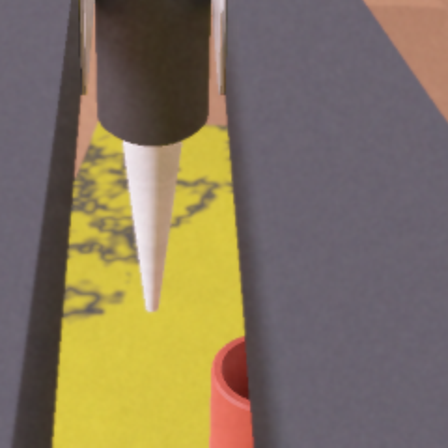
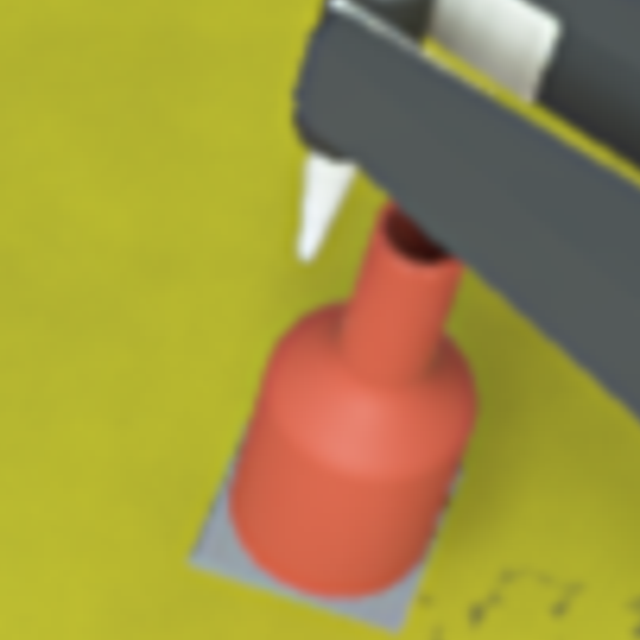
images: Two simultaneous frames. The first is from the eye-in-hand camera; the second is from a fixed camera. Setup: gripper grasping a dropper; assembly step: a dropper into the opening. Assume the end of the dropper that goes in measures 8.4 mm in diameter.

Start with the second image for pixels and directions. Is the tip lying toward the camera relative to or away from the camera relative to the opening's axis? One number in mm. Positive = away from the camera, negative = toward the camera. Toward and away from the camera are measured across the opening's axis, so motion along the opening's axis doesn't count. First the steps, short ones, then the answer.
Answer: The second image: tip at x=306, y=253, opening at x=425, y=230
The first image: tip at x=152, y=307, opening at x=266, y=369
Let g be the gap along the axis, d the offset away from the second image's camera, and s the offset to the right in the second image
s ≈ -15.0 mm
In the second image it looks -8.2 mm out along the axis: 0.59 g + 0.81 d + 0.02 s = -8.2
In the first image it looks -16.1 mm across the axis (right is positive): 0.9 d + 0.43 s = -16.1
Solving: g = 1.3 mm, d = -10.7 mm
Answer: -10.7
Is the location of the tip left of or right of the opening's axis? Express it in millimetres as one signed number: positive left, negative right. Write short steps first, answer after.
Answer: Tip at x=306, y=253, opening at x=425, y=230
Gap along the axis ≈ 1.1 mm
Pushed straight in, it lands at x=305, y=257
Its miss has a component of 105.8 px left
Scale that way ≈ 7.07 px/mm
Offset = 105.8 / 7.07 = 15.0 mm
Answer: +15.0
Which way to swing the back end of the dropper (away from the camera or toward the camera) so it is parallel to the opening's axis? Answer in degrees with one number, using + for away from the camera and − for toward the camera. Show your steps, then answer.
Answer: If it were straight, the dropper would be seen about 35° from end-on
It's seen about 35° from end-on
Its back end leans 35 - 35 = 0°
Answer: 0
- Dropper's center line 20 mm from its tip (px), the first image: x=152, y=188
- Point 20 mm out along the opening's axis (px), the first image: x=272, y=247
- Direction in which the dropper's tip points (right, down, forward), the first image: [0.00, 0.91, 0.41]
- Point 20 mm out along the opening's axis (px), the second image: x=451, y=150
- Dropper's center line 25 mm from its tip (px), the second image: x=335, y=152
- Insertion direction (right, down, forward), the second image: [-0.05, 0.53, 0.85]
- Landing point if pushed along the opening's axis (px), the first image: x=152, y=313
